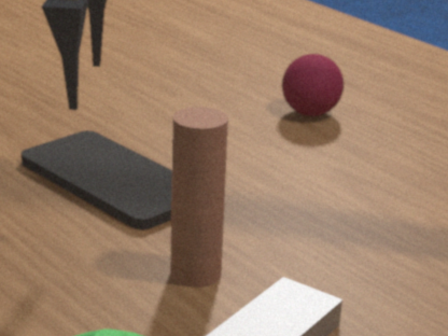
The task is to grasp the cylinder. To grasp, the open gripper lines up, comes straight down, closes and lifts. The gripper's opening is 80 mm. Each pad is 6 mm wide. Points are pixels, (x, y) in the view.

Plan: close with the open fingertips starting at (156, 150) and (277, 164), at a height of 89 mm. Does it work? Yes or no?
Yes
